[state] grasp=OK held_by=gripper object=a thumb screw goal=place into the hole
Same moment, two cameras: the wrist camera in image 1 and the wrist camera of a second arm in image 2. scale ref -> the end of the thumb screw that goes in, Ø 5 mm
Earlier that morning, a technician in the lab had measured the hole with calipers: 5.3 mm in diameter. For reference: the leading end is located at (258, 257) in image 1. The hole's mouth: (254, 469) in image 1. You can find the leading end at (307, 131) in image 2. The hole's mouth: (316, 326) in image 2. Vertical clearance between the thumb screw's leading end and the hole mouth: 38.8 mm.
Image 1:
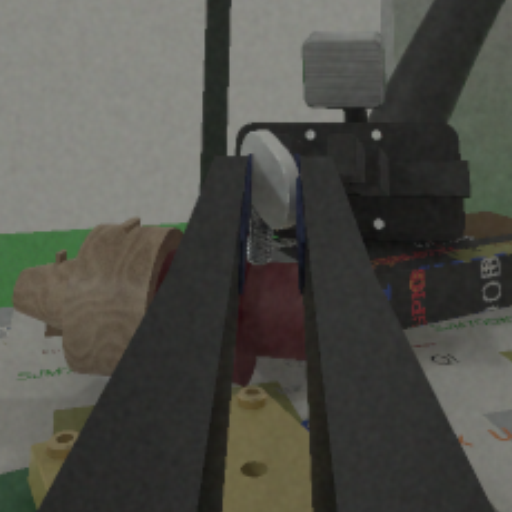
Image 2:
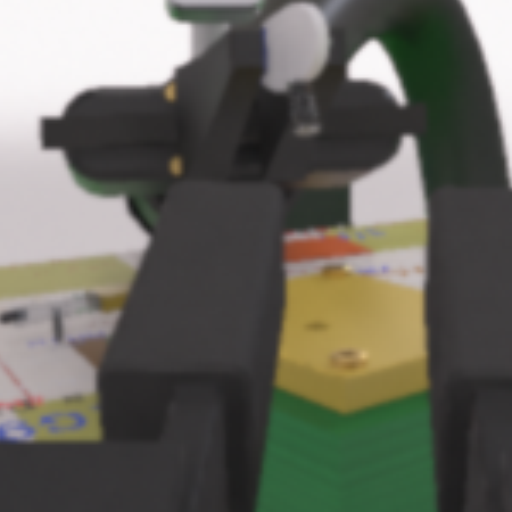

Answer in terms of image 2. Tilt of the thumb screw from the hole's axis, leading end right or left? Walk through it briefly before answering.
Leading end at (307, 131)
20 mm back along its center line: (289, 35)
If it were straight, that would be at (305, 28)
The difference has a component of 16.9 px left
At about 5.09 px/mm, that's 16.9 / 5.09 = 3.3 mm
Its rear end leans asin(3.3 / 20) = 9° that way, so its leading end points right
Answer: Right
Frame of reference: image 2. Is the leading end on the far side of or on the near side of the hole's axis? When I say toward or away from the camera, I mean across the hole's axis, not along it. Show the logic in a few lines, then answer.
Image 2: leading end at (307, 131), hole at (316, 326)
Image 1: leading end at (258, 257), hole at (254, 469)
Let g be the gap along the axis, d the offset away from image 2's camera, and s the offset to the right in image 2
s ≈ -0.8 mm
In image 2 it looks 38.6 mm out along the axis: 0.96 g + 0.27 d = 38.6
In image 1 it looks 32.7 mm out along the axis: 0.89 g - 0.44 d + 0.08 s = 32.7
Solving: g = 39.0 mm, d = 4.4 mm
Answer: Far side
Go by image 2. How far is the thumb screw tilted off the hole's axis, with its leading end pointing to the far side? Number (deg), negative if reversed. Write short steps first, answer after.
If it were straight, the thumb screw would be seen about 84° from end-on
It's seen about 103° from end-on
Its rear end leans 103 - 84 = 19° to the far side, so its leading end points to the near side
Answer: -19
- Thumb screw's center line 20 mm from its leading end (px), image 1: (270, 165)
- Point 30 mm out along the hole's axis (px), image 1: (257, 298)
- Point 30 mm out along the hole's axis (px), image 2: (313, 179)
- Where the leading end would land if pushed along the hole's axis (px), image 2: (312, 320)
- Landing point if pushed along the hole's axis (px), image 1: (254, 482)
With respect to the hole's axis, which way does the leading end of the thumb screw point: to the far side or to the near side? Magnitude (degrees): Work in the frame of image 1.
Far side, 21 degrees
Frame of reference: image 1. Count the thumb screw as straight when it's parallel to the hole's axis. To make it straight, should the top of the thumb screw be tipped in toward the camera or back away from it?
It should be tipped 21 degrees back away from the camera.
